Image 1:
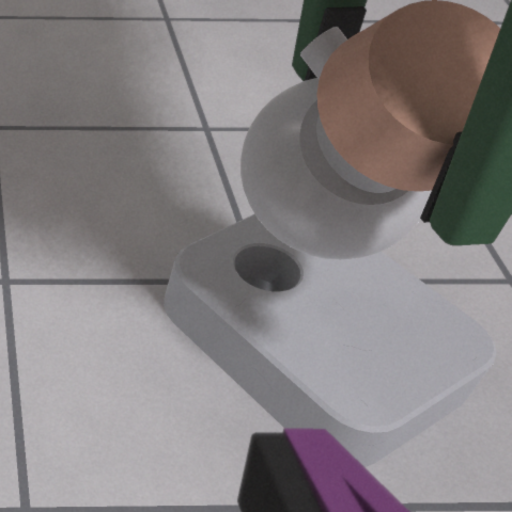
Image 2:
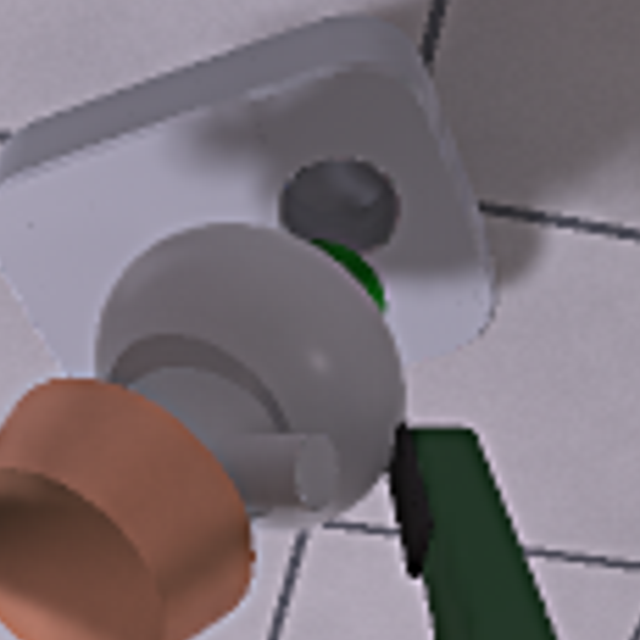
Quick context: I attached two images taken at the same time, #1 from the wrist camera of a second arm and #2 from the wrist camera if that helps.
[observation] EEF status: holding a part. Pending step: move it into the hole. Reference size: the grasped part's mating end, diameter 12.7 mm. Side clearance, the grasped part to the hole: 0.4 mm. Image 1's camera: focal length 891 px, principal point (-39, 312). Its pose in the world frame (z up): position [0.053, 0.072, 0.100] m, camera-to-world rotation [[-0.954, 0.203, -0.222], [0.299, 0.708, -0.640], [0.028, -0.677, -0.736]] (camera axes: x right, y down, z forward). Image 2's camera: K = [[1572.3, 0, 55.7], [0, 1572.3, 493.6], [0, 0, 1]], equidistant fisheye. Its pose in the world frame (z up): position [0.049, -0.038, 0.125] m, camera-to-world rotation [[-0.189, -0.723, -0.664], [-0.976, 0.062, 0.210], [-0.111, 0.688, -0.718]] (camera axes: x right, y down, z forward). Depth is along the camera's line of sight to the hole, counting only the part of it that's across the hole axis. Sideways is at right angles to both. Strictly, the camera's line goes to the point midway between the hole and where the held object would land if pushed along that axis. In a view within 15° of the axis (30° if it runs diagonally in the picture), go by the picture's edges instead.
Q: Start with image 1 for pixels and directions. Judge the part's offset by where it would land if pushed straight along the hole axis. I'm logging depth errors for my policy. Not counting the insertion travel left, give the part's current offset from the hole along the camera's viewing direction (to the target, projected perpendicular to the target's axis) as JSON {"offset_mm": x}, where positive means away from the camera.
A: {"offset_mm": -1.5}

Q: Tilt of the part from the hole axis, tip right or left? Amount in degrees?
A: Left, 14 degrees

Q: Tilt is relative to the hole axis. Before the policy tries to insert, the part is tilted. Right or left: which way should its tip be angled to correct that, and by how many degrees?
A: Right, 14 degrees

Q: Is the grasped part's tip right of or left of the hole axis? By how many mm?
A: Left, 0.1 mm

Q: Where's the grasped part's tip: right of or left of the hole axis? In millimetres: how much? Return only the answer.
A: Left, 0.1 mm

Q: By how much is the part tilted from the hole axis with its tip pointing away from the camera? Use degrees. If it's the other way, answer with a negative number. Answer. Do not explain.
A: 25

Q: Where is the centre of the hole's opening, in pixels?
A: (267, 266)

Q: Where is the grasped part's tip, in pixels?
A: (291, 207)

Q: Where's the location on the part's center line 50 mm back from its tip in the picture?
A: (439, 77)

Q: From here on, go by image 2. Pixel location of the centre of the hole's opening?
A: (339, 210)

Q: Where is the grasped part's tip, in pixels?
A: (334, 291)

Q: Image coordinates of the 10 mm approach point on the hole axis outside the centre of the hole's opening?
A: (342, 259)

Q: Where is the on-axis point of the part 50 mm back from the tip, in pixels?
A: (67, 564)

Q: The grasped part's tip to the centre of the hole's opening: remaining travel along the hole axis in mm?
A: 17.3 mm

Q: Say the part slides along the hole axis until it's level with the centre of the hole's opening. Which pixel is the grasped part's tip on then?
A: (329, 203)

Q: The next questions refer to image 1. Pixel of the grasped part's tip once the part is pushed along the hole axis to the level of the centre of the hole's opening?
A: (265, 271)

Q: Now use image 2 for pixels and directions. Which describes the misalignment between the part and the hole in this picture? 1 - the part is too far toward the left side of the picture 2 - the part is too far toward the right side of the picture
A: 1
